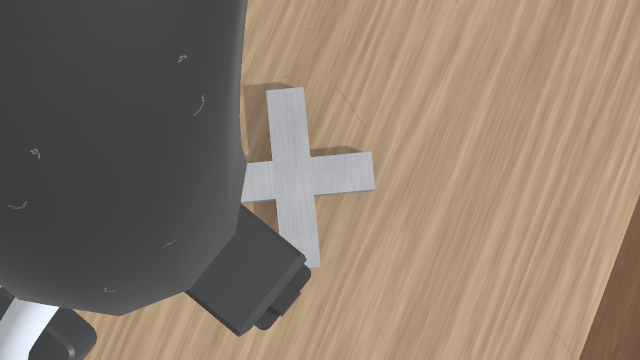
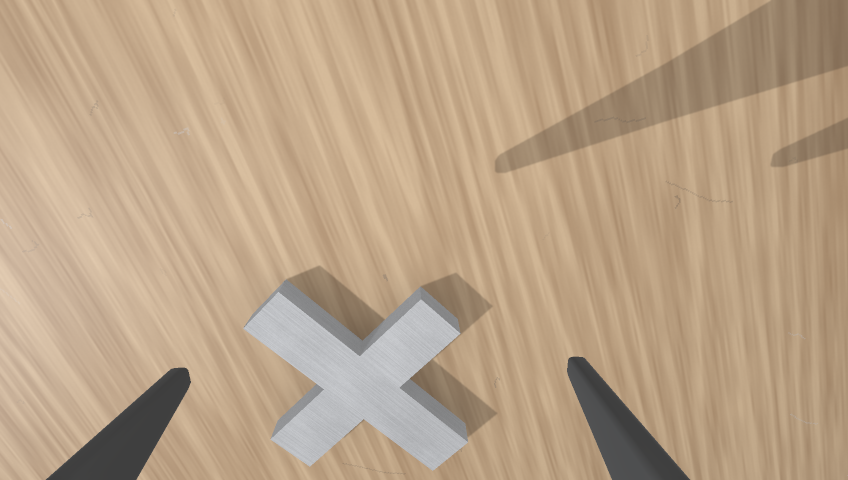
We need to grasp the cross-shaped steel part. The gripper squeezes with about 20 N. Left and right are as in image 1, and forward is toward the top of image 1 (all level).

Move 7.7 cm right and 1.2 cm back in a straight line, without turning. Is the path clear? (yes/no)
yes
